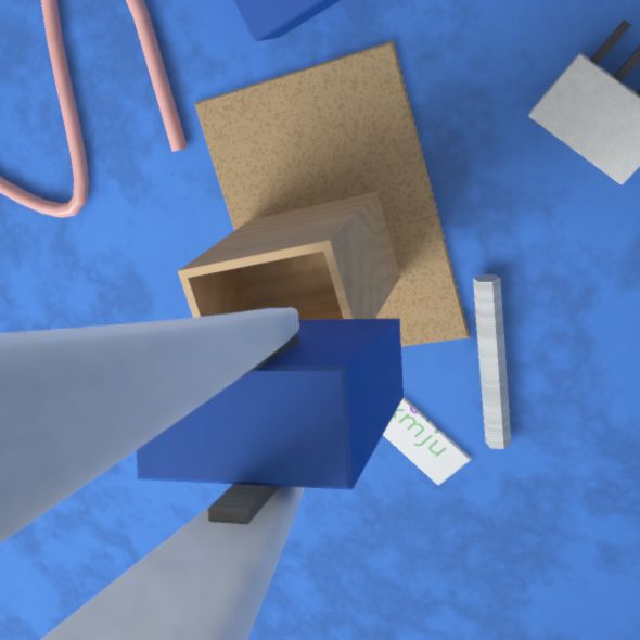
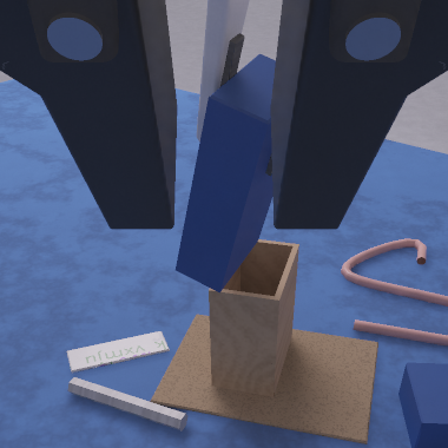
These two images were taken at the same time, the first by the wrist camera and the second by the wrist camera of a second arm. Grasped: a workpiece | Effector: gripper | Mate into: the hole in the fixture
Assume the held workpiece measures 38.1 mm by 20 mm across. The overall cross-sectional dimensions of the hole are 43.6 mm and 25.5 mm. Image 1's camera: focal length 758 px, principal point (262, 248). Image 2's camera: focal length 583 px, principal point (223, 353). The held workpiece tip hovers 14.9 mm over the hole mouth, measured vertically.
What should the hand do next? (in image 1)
Tilt the workpiece's back end 3° left and 17° down in the image, pivoting on its tip. Turn it 9° counterclockwise, as seen from its back end. Move the workpiece 23 mm left and 5 mm up in the image. Then slide it straight in.
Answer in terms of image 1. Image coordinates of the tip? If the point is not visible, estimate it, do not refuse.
(328, 357)
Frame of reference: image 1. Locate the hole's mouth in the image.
(265, 306)
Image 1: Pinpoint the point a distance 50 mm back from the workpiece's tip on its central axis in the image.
(275, 396)
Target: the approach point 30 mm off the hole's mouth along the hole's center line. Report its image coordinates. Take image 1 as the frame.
(222, 350)
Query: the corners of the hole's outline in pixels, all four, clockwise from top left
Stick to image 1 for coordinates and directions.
(187, 277), (323, 250), (348, 336), (213, 356)
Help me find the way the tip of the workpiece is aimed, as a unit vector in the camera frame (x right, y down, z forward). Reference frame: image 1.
[0.29, -0.02, 0.96]
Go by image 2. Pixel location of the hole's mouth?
(256, 265)
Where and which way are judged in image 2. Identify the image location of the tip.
(218, 256)
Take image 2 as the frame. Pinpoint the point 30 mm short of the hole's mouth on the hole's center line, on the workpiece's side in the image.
(258, 203)
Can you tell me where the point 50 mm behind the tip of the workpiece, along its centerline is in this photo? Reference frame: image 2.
(246, 150)
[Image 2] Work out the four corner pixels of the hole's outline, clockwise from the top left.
(240, 239), (293, 246), (274, 296), (216, 287)
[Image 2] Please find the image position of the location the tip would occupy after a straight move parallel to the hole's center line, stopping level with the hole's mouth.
(218, 286)
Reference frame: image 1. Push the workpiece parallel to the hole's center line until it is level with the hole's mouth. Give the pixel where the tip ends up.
(343, 334)
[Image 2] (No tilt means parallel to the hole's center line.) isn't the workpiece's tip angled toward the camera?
no
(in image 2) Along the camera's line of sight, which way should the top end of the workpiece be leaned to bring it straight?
Away from the camera
